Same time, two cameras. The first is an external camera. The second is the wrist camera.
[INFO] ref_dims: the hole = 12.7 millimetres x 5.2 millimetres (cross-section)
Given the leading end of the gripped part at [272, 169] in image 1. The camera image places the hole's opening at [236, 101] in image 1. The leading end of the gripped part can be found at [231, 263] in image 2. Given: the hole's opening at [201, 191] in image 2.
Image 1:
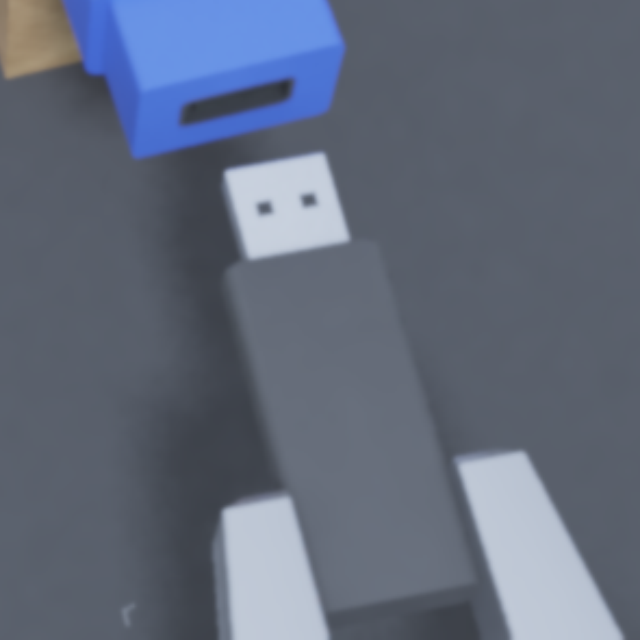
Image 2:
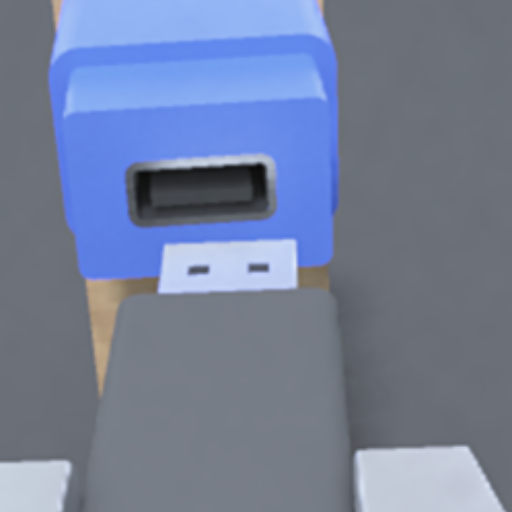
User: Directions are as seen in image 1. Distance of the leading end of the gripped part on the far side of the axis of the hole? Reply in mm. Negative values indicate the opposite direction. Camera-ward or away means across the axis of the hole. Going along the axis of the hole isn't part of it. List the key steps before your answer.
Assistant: Image 1: tip at [272, 169], hole at [236, 101]
Image 2: tip at [231, 263], hole at [201, 191]
Let g be the gap along the axis, d the offset away from image 1's camera, and s the offset to the right in image 1
s ≈ 1.2 mm
In image 1 it looks 8.9 mm out along the axis: 0.91 g + 0.42 d = 8.9
In image 2 it looks 6.7 mm out along the axis: 0.39 g + 0.89 d - 0.23 s = 6.7
Solving: g = 7.7 mm, d = 4.5 mm
=> 4.5
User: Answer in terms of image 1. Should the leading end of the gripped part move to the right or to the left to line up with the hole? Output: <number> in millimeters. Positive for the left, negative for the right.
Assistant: 1.2
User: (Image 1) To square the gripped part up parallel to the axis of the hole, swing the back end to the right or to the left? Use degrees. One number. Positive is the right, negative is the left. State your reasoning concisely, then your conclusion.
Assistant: Tip at [272, 169]
50 mm back along its center line: [388, 576]
If it were straight, that would be at [418, 567]
The difference has a component of 31.1 px to the left
At about 9.25 px/mm, that's 31.1 / 9.25 = 3.4 mm
Its back end leans asin(3.4 / 50) = 4° that way, so its tip points to the right
=> 4
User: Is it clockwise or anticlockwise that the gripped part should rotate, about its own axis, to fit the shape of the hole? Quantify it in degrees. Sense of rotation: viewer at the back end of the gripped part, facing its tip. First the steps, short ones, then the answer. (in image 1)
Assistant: Across its tip, its midline runs from [222, 178] to [321, 160]
Matched to the hole, that would run from [222, 178] to [321, 160]
So it's rolled about 0°
=> 0°
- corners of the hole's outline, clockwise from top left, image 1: [186, 103], [290, 78], [285, 99], [183, 124]
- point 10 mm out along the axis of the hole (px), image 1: [263, 175]
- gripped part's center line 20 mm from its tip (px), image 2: [226, 374]
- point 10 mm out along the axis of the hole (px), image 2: [204, 234]
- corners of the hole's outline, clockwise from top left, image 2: [132, 169], [267, 161], [269, 212], [137, 220]
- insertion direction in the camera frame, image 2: [-0.06, -0.52, 0.85]
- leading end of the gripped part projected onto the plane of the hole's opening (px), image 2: [227, 228]
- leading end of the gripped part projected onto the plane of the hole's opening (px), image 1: [251, 113]
